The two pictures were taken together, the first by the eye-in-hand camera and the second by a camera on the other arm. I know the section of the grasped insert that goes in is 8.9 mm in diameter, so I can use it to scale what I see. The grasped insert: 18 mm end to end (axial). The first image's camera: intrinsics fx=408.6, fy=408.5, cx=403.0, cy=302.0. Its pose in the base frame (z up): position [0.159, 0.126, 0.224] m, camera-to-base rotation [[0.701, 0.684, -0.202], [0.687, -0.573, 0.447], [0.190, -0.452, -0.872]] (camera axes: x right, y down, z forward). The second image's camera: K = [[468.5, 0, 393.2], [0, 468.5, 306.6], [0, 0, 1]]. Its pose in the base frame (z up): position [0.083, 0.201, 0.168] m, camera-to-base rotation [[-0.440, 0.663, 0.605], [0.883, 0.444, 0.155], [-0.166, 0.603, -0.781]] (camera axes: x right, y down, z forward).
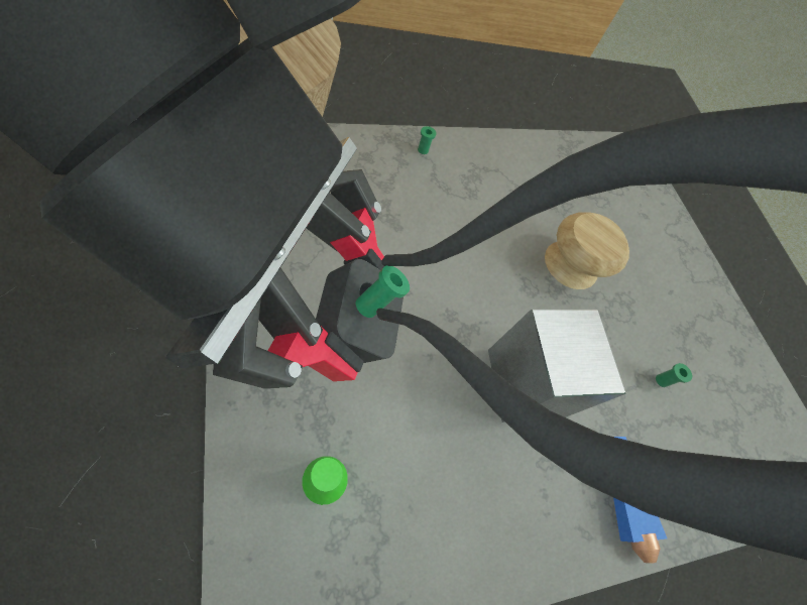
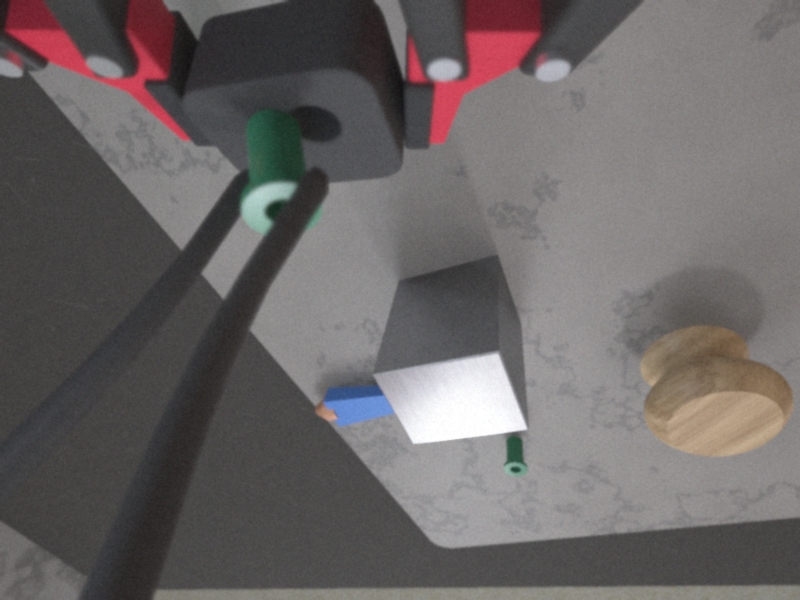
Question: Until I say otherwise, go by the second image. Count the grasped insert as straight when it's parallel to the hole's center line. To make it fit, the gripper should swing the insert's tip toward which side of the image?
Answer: Right
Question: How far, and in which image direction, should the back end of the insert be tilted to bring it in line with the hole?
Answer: 12° to the left
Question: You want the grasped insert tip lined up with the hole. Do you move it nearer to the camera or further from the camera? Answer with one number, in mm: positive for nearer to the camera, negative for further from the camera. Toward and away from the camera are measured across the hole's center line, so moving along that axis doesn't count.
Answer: 2.2
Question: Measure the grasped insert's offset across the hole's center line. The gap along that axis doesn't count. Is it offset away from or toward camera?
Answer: Away
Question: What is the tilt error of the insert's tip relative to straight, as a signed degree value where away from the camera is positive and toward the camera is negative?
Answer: +15°
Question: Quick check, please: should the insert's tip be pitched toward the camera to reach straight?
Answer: Yes
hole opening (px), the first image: [369, 294]
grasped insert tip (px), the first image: [365, 307]
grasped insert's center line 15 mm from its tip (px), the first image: [391, 284]
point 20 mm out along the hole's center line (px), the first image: [406, 280]
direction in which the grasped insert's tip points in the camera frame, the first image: [-0.63, 0.53, 0.57]
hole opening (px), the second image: [314, 125]
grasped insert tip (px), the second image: [273, 131]
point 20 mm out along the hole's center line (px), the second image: [298, 230]
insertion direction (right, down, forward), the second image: [0.07, -0.95, 0.31]
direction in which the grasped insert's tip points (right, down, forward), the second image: [-0.20, -0.86, 0.47]
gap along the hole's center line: 1.6 mm
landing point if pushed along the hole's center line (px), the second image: [275, 123]
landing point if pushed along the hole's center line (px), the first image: [363, 308]
